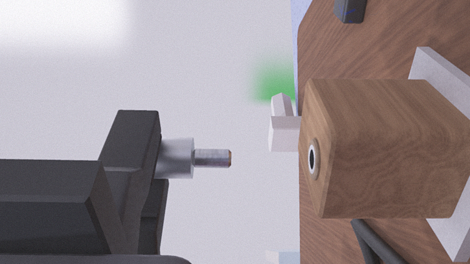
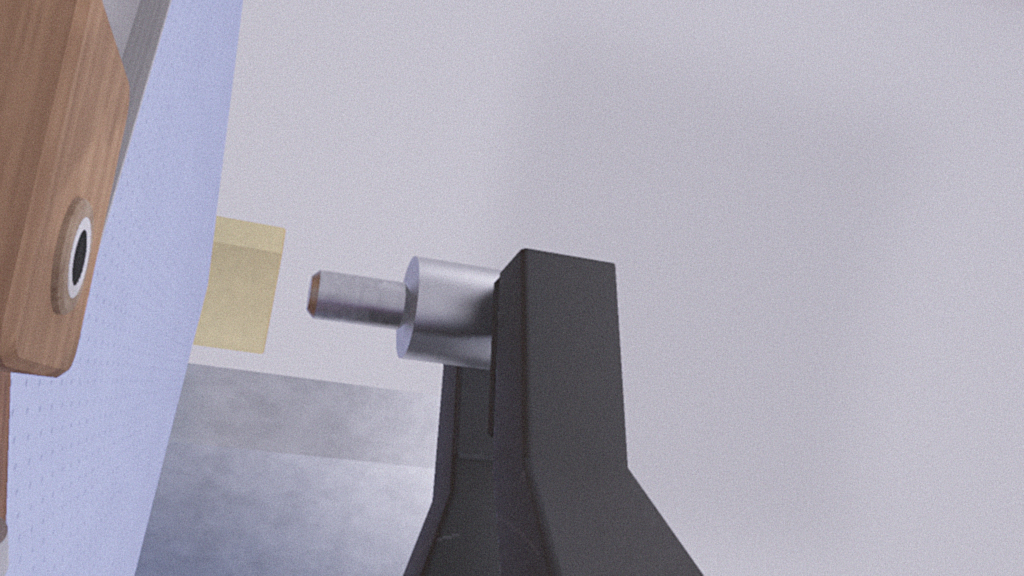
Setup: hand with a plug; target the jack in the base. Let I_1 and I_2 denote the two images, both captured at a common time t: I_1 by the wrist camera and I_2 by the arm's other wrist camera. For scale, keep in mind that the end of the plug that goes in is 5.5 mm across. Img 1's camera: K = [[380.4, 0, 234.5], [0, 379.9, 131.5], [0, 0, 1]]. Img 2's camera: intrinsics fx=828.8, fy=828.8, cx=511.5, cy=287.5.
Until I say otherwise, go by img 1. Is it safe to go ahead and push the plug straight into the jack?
Yes. It's lined up and straight, so guide it straight in.
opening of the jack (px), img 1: [311, 159]
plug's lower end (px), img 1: [231, 158]
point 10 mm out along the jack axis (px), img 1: [277, 159]
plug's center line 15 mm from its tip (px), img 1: [178, 157]
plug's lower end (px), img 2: [308, 293]
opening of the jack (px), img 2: [79, 257]
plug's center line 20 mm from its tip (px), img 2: [482, 317]
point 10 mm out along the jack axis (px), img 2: [183, 274]
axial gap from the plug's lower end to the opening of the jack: 2.31 cm
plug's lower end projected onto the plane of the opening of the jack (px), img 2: [79, 256]
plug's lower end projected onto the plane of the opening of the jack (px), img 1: [311, 159]
